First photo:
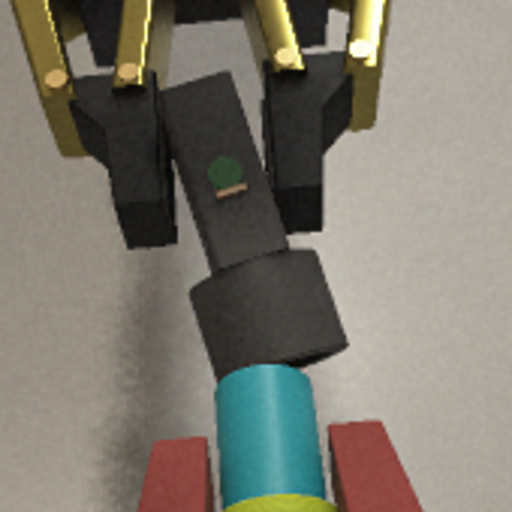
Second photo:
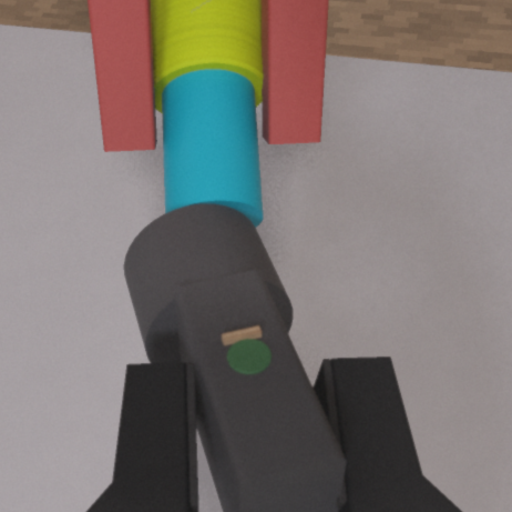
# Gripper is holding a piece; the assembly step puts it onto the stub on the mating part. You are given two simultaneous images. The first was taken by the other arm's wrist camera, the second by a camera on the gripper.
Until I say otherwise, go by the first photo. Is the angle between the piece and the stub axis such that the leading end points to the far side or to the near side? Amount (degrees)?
27° to the far side
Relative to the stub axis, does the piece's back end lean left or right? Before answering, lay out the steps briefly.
Leading end at (284, 368)
50 mm back along its center line: (207, 139)
If it were straight, that would be at (263, 185)
The difference has a component of 48.9 px left
At about 4.6 px/mm, that's 48.9 / 4.6 = 10.6 mm
Its back end leans asin(10.6 / 50) = 12° that way, so its leading end points right
So: Left
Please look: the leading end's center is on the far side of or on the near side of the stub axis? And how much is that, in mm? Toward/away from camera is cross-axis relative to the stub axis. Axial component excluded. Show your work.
The first photo: leading end at (284, 368), stub at (263, 391)
The second photo: leading end at (191, 258), stub at (214, 220)
Let g be the gap along the axis, d the offset away from the first photo's camera, and s the offset to the right in the first photo
s ≈ 4.6 mm
In the first photo it looks 4.3 mm out along the axis: 0.85 g - 0.53 d + 0.01 s = 4.3
In the second photo it looks 7.0 mm out along the axis: 0.92 g + 0.38 d - 0.02 s = 7.0
Solving: g = 6.6 mm, d = 2.6 mm
So: 2.6 mm to the far side
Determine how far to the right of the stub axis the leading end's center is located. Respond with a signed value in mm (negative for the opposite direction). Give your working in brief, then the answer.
Leading end at (284, 368), stub at (263, 391)
Gap along the axis ≈ 6.6 mm
Pushed straight on, it lands at (287, 396)
Its miss has a component of 23.5 px right
Scale that way ≈ 5.16 px/mm
Offset = 23.5 / 5.16 = 4.6 mm
So: 4.6
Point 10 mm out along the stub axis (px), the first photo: (259, 349)
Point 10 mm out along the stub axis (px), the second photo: (216, 269)
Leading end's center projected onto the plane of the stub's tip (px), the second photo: (190, 226)
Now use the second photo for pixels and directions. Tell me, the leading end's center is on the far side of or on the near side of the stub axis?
Far side
